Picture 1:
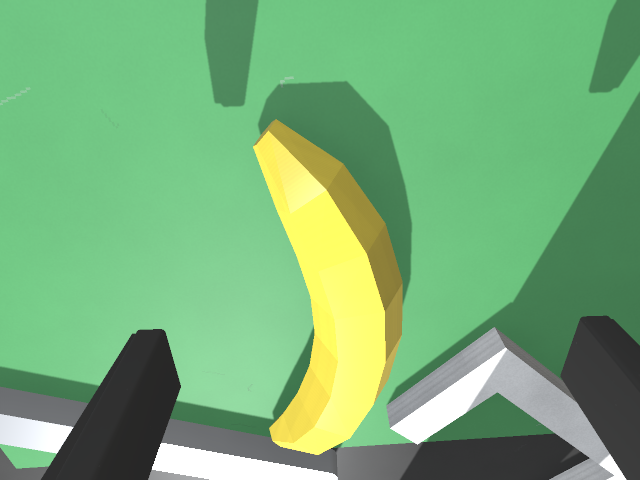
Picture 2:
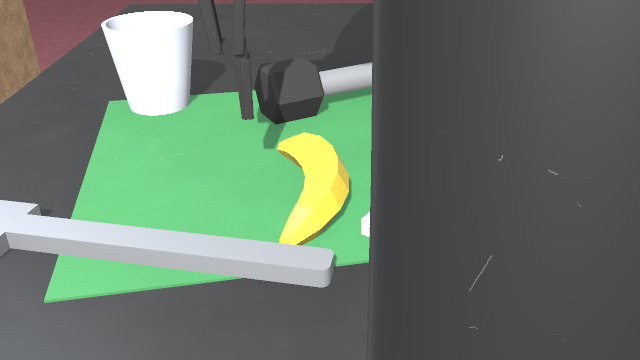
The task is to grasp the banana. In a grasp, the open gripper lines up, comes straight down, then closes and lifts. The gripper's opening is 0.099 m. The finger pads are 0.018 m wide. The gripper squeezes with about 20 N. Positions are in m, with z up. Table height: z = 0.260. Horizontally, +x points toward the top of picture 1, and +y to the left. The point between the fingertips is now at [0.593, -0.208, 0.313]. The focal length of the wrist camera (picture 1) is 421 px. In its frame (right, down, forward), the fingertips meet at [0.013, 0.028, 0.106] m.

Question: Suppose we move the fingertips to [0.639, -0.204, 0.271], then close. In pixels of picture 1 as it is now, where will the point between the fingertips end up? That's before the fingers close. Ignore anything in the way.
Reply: [352, 124]

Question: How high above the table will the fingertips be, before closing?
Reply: 0.011 m

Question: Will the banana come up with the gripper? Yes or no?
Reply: No
